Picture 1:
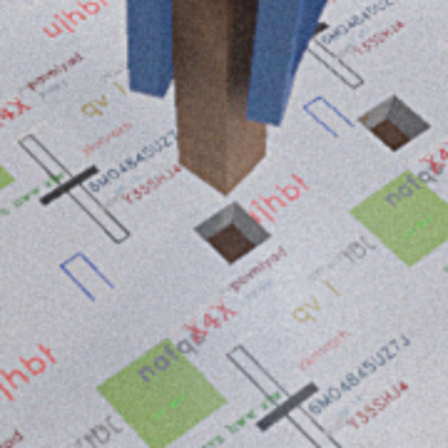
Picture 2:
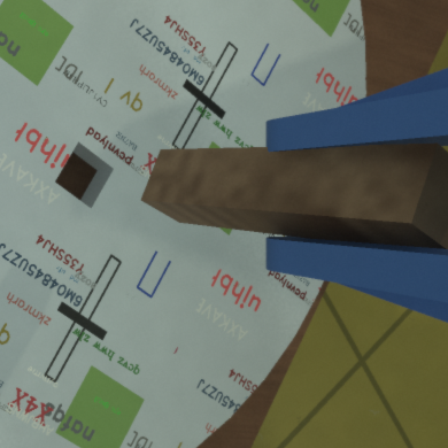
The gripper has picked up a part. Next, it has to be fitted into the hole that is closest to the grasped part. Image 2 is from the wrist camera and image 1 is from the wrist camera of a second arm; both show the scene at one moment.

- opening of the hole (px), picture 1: (232, 232)
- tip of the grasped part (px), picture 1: (222, 160)
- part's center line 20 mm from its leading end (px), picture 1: (221, 72)
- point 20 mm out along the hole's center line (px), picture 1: (245, 152)
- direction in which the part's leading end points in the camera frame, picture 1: [0.07, 0.42, 0.91]
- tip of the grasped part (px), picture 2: (170, 186)
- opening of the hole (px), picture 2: (84, 175)
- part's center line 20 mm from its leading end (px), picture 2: (275, 191)
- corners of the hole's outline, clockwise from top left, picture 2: (78, 141), (113, 168), (91, 208), (54, 181)
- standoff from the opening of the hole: 21.2 mm
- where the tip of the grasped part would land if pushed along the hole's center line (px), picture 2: (101, 189)
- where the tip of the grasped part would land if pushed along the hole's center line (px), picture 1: (210, 245)
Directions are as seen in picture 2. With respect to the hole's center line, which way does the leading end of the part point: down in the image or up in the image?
up
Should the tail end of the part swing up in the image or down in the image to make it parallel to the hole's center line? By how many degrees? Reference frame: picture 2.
4.2 degrees up
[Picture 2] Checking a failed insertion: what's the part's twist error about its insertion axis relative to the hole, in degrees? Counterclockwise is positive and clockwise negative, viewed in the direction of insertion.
8.8°
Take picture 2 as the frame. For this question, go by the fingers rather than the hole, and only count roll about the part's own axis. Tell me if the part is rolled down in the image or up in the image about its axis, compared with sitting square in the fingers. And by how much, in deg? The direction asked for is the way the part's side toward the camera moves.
24.4 degrees up
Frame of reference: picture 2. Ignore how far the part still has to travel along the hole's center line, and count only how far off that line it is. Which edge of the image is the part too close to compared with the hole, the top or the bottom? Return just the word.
bottom
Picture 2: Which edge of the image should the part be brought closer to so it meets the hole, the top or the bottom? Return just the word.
top
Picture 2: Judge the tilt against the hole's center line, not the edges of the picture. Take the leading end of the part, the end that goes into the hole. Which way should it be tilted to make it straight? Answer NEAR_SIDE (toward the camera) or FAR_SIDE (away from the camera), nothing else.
FAR_SIDE
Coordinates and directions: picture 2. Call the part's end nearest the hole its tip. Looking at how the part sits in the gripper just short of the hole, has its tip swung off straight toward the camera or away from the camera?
Its tip has swung 5.6° toward the camera.
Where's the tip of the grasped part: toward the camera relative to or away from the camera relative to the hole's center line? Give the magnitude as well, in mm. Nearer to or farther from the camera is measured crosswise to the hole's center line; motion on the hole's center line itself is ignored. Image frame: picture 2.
3.4 mm away
